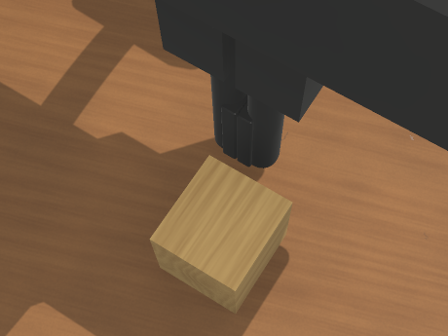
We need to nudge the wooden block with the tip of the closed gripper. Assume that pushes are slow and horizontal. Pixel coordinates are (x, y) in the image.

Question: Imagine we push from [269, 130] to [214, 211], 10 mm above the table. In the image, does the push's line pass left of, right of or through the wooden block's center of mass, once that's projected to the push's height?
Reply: Left of it

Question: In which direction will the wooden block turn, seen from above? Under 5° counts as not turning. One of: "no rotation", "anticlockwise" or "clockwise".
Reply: anticlockwise
